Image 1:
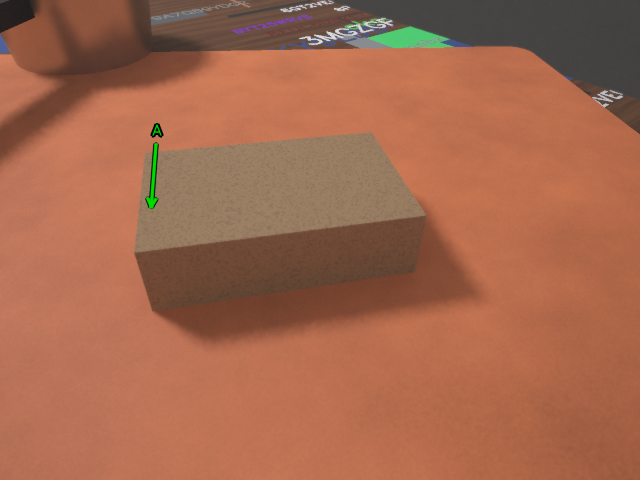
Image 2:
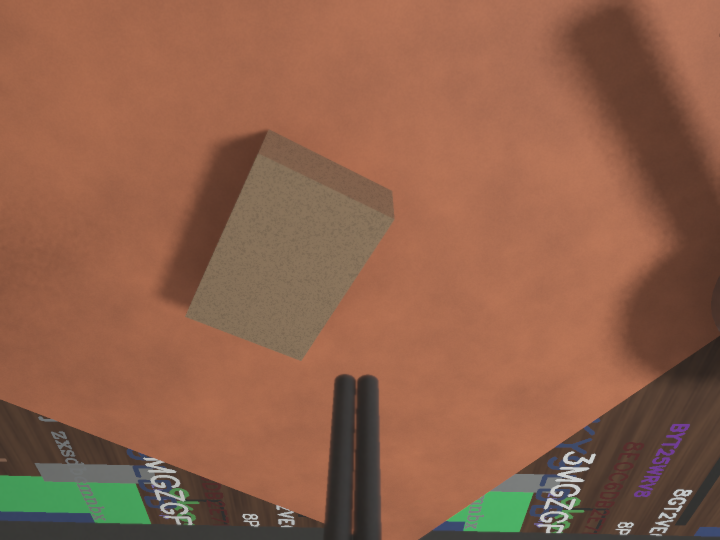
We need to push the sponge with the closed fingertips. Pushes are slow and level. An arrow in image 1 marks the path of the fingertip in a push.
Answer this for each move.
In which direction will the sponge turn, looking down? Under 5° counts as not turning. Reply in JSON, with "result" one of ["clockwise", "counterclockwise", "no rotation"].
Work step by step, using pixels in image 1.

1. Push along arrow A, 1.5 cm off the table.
Center of mass: (275, 210)
Path: (155, 144) to (151, 206)
Looking along the push, its line passes 4.9 cm right of the center of mass.
Pushing on the right turns it counterclockwise.
Answer: {"result": "counterclockwise"}
